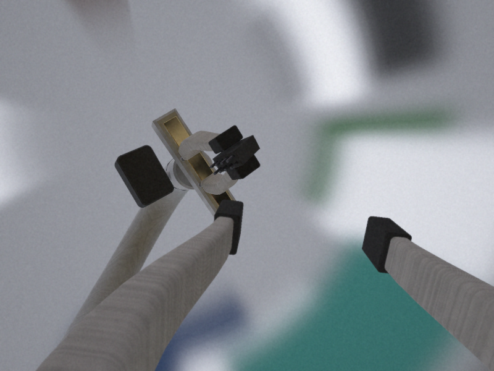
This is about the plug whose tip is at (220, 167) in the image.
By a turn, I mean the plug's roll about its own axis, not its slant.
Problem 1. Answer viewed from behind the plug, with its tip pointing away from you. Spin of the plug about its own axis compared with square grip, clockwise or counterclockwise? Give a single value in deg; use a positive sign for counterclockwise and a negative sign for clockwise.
6
